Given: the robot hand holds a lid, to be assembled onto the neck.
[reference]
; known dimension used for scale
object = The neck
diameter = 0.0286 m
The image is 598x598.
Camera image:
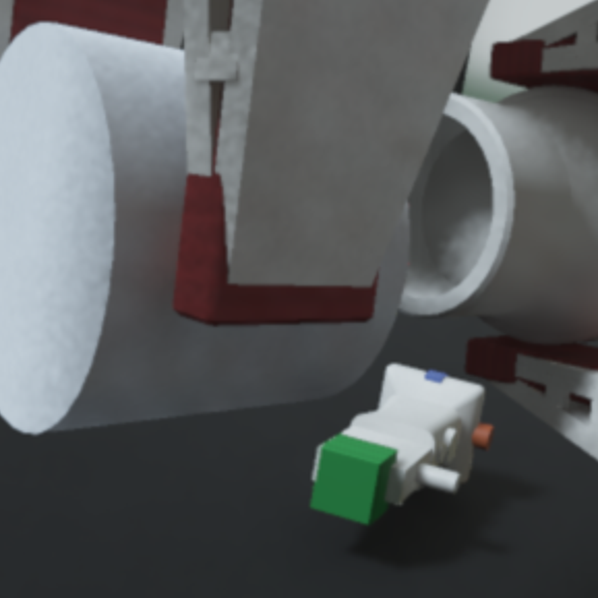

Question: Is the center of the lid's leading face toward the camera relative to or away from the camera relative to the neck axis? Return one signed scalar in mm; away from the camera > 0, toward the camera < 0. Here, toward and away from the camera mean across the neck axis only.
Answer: -4
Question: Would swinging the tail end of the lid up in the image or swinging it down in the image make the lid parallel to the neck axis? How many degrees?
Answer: 0 degrees
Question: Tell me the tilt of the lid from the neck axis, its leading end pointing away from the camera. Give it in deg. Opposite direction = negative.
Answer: -3
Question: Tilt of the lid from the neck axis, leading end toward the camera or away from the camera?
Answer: Toward
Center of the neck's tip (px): (422, 205)
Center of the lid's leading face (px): (306, 240)
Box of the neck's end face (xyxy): [351, 96, 507, 314]
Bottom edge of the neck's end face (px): (416, 313)
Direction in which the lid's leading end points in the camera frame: [0.67, 0.02, 0.74]
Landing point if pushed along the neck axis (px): (441, 244)
